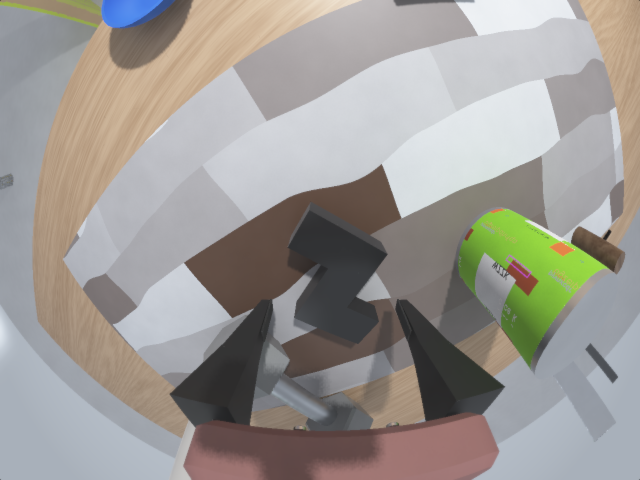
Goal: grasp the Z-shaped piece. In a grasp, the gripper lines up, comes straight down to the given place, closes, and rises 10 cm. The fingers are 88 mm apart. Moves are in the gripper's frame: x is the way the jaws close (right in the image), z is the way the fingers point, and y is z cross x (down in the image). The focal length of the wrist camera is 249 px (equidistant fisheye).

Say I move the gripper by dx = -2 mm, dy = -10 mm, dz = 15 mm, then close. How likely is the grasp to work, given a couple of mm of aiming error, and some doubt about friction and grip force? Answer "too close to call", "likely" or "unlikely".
likely

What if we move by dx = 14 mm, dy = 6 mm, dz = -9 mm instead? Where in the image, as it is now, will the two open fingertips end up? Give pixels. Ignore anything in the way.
(291, 318) and (415, 316)
